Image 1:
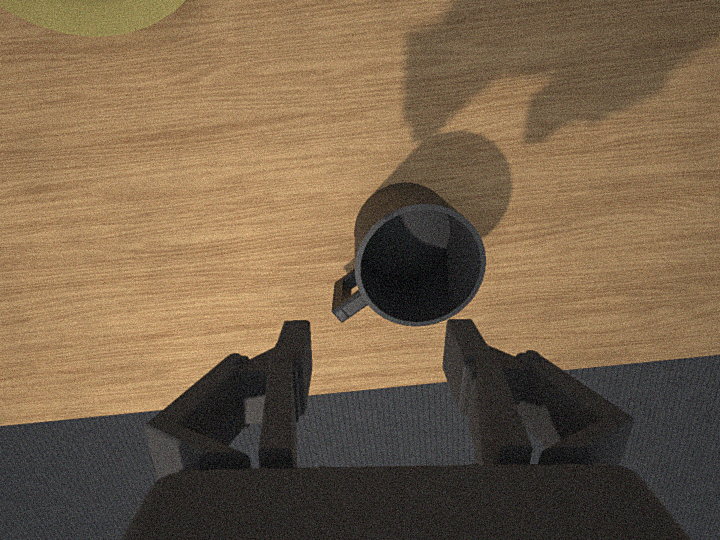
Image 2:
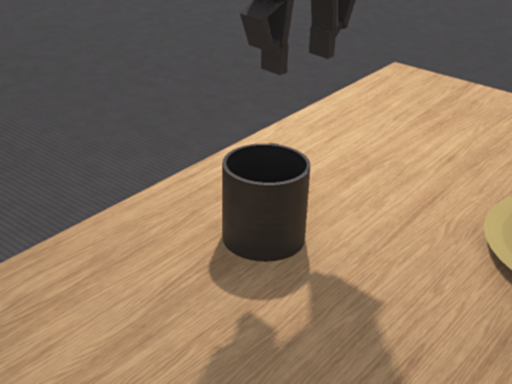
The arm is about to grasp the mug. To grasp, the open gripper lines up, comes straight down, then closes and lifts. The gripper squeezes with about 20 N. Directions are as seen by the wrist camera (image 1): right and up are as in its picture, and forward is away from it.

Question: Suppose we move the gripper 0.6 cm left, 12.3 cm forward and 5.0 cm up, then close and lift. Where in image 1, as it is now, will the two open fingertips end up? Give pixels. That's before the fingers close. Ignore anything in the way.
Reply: (325, 244) and (398, 244)

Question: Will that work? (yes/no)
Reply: yes

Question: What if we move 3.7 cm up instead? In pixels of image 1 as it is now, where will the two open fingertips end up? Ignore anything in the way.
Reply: (311, 253) and (444, 252)

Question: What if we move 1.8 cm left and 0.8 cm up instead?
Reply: (267, 325) and (399, 324)

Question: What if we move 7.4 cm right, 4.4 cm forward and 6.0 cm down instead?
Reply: (464, 443) and (566, 441)

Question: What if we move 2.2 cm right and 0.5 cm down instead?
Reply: (366, 358) and (498, 357)
